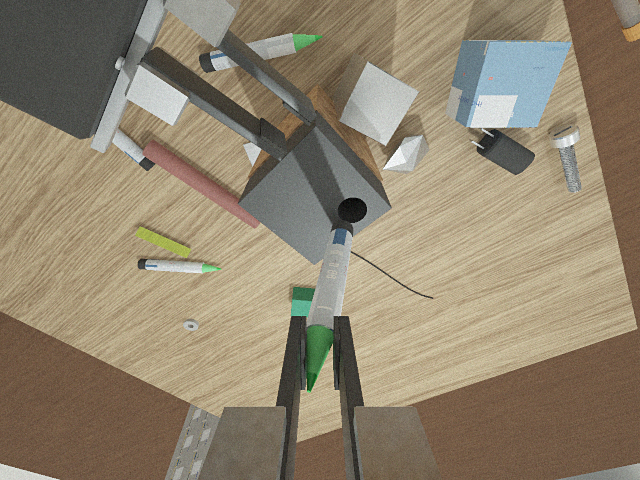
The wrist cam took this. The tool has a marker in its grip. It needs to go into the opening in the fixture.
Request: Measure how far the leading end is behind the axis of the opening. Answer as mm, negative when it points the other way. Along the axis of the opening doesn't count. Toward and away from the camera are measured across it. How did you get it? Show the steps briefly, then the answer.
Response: Leading end at [342, 228], opening at [352, 210]
Gap along the axis ≈ 5.6 mm
Pushed straight in, it lands at [342, 224]
Its miss has a component of 11.7 px away from the viewer
Scale that way ≈ 1.34 px/mm
Offset = 11.7 / 1.34 = 8.7 mm
Answer: 8.7

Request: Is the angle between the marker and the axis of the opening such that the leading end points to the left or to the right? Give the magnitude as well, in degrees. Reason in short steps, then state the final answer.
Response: Leading end at [342, 228]
50 mm back along its center line: [331, 283]
If it were straight, that would be at [349, 284]
The difference has a component of 17.5 px to the left
At about 2.02 px/mm, that's 17.5 / 2.02 = 8.7 mm
Its tail end leans asin(8.7 / 50) = 10° that way, so its leading end points to the right
Answer: Right, 10 deg
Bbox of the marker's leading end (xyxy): [333, 220, 352, 236]
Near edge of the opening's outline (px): [350, 197]
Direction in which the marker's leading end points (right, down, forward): [0.17, -0.57, 0.80]
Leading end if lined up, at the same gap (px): [353, 215]
